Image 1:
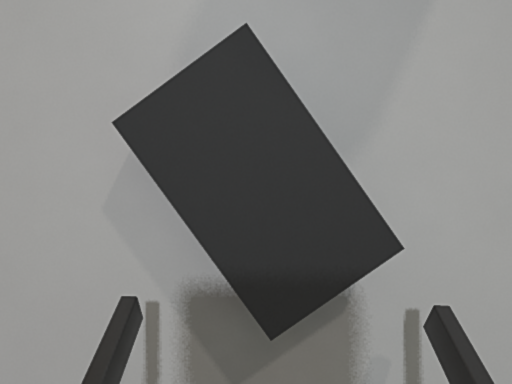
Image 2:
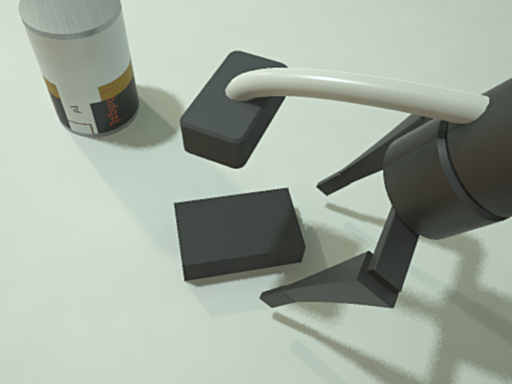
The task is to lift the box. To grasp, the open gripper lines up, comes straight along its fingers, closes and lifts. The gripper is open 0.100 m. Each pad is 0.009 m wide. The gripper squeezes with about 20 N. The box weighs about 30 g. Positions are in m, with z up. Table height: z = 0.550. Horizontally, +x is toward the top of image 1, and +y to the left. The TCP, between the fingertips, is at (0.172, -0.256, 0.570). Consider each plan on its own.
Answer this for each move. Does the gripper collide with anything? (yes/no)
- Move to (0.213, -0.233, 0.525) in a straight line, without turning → yes
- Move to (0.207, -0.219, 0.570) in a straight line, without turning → yes
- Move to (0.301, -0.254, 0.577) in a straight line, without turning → yes
